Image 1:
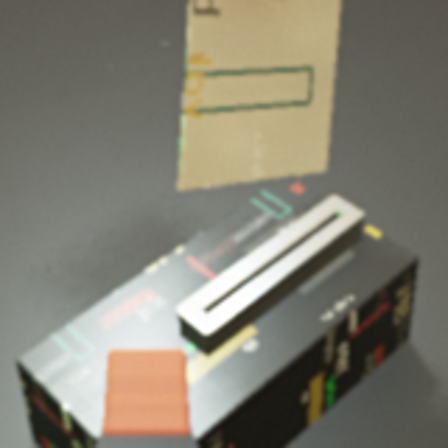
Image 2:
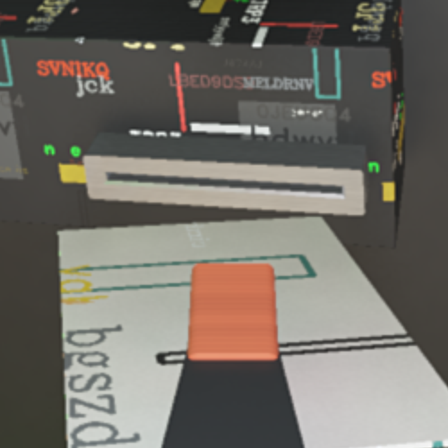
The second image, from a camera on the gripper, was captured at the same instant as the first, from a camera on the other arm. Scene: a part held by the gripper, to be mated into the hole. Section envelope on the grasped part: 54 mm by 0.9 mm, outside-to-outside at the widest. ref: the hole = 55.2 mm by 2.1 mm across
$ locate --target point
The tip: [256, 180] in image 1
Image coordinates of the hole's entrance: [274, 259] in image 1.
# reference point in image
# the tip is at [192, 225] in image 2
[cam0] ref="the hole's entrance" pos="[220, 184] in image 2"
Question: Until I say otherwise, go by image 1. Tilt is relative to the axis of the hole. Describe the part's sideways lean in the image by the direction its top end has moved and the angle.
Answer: Right, 4.2°

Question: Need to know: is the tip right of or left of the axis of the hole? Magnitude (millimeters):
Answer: Left, 5.2 mm

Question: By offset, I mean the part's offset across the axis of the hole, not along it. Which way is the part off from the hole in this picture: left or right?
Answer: left

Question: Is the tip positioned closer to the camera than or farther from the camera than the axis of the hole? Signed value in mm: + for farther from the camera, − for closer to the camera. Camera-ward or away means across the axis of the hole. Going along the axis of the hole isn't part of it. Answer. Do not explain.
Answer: 5.2

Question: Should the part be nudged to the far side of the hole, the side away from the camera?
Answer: No

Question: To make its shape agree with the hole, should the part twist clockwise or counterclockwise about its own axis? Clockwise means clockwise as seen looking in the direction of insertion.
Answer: Counterclockwise

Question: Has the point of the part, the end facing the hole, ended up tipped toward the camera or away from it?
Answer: Toward the camera

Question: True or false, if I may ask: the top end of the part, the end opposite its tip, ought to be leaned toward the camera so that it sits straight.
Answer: True
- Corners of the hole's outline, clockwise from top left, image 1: [202, 309], [335, 210], [340, 214], [207, 313]
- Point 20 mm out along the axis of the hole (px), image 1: [275, 206]
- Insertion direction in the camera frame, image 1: [0.07, 0.81, 0.58]
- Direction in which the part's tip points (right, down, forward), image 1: [-0.06, 0.99, 0.15]
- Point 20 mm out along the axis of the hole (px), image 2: [200, 239]
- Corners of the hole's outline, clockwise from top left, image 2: [105, 174], [340, 187], [340, 196], [107, 182]
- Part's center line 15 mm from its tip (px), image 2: [202, 252]
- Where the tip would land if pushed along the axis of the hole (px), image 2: [219, 157]
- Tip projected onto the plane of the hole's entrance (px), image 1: [256, 246]
